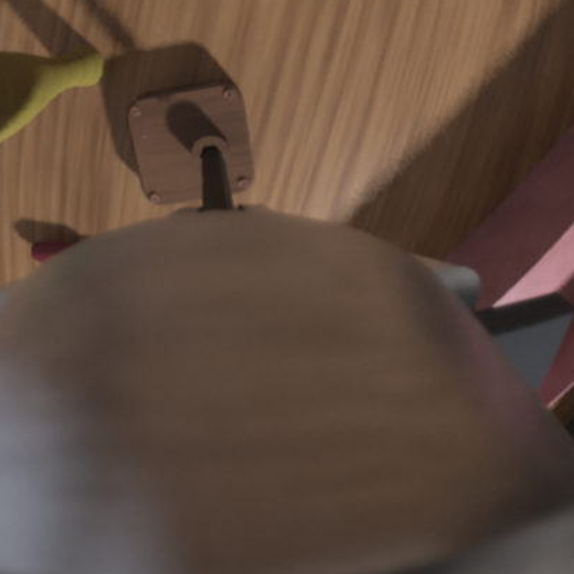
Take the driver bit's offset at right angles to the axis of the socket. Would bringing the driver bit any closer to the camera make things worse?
Yes
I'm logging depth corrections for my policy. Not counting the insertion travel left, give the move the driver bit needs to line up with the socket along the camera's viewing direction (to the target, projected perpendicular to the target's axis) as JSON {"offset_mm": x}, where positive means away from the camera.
{"offset_mm": 1.1}
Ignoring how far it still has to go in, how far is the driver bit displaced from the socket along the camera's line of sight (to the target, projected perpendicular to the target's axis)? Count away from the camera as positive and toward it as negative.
-1.1 mm
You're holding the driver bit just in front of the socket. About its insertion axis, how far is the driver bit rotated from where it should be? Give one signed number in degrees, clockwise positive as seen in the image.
+7.1°
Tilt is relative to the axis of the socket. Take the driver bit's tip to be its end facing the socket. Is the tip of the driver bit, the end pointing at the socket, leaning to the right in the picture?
No
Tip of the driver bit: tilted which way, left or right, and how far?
1.9° to the left
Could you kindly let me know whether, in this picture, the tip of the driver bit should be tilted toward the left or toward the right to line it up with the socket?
The tip should be tilted toward the right.
